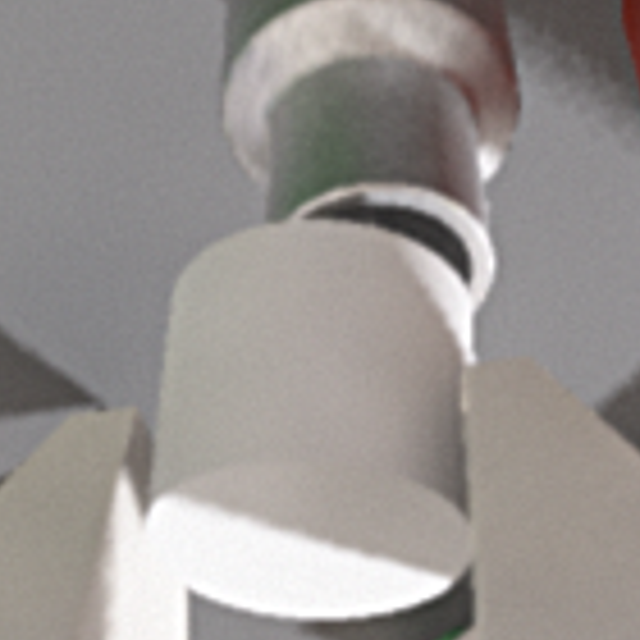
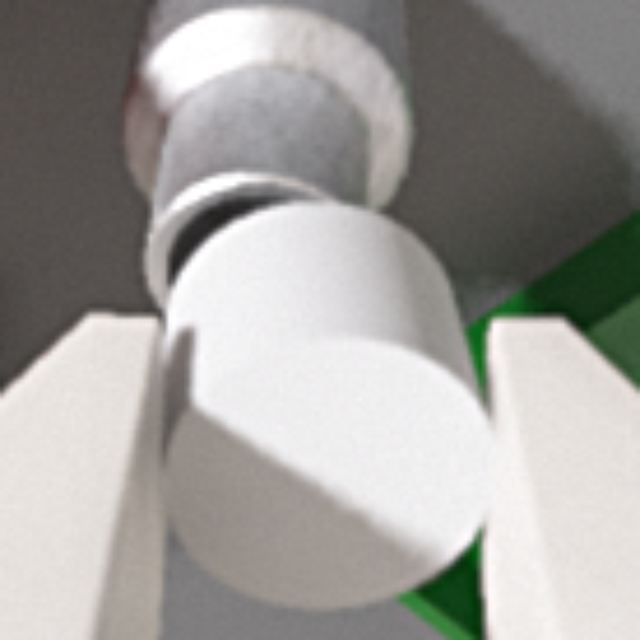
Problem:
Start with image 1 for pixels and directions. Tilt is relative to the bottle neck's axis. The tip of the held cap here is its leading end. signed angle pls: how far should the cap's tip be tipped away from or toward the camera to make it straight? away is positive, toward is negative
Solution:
+9°

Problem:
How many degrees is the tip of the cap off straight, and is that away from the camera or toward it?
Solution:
9°, toward the camera

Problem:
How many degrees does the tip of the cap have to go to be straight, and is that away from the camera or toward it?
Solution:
9°, away from the camera

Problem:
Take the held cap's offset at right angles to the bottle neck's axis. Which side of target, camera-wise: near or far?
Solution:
Near.

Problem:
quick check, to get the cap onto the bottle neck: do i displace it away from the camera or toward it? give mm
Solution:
away from the camera, 1.2 mm

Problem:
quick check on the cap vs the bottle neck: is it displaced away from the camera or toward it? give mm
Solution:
toward the camera, 1.2 mm

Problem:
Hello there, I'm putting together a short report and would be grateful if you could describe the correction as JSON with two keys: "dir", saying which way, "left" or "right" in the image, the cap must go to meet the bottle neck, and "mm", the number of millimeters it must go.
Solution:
{"dir": "right", "mm": 4.6}

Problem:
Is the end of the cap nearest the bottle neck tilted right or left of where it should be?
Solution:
right

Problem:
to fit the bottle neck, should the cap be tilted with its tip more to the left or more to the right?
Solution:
left

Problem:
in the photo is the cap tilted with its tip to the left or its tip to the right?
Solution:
right
